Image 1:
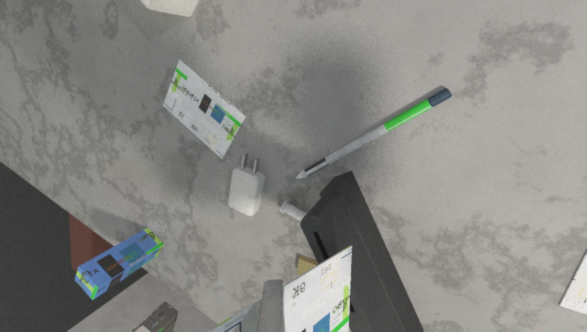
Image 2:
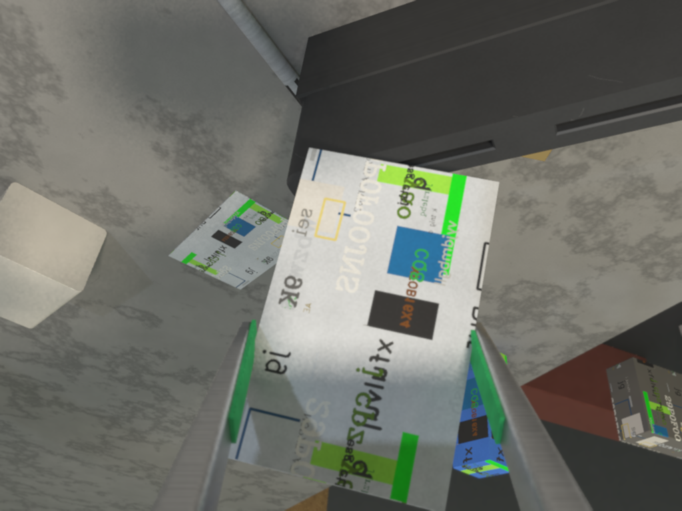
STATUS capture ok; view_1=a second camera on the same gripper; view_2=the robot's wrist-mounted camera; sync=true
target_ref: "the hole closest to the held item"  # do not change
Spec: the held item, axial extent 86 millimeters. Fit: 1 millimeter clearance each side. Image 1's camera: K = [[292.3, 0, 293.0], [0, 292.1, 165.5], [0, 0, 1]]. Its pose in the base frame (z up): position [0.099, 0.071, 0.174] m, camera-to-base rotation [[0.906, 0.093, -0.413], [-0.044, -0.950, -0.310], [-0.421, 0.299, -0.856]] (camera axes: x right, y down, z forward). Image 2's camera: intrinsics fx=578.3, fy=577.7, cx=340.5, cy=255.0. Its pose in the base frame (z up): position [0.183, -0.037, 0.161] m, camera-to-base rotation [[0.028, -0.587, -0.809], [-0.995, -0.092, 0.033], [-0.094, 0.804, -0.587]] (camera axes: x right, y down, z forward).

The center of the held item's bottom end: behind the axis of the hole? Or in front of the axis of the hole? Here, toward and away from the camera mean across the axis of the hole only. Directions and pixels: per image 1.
in front
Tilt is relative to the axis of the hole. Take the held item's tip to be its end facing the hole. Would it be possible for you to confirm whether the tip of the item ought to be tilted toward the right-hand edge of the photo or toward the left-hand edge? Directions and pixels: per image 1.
It ought to be tilted toward the left-hand edge.
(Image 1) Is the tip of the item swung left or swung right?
It's swung right.
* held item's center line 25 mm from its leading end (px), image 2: [383, 246]
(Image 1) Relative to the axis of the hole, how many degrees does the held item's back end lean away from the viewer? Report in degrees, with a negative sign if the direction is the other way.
-2
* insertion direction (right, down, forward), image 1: [0.42, -0.30, 0.86]
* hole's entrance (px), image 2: [401, 166]
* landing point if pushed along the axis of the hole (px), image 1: [354, 277]
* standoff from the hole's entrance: 12.3 mm
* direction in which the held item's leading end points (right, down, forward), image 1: [0.68, -0.13, 0.72]
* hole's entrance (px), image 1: [333, 273]
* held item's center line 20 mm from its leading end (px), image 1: [327, 308]
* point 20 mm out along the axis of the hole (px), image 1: [322, 295]
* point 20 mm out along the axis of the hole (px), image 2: [399, 215]
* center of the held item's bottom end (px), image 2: [402, 164]
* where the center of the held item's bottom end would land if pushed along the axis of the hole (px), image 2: [403, 135]
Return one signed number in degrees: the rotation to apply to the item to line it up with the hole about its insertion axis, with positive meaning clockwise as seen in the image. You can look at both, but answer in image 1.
-23
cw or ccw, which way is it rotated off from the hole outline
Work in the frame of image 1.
cw
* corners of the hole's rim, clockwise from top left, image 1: [312, 233], [316, 232], [354, 312], [350, 312]
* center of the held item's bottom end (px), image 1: [349, 291]
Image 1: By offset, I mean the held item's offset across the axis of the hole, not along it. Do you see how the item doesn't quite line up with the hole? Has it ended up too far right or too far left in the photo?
It's ended up too far right.
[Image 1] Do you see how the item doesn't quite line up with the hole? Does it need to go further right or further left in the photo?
It needs to go further left.
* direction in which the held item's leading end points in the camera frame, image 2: [0.23, -0.93, 0.30]
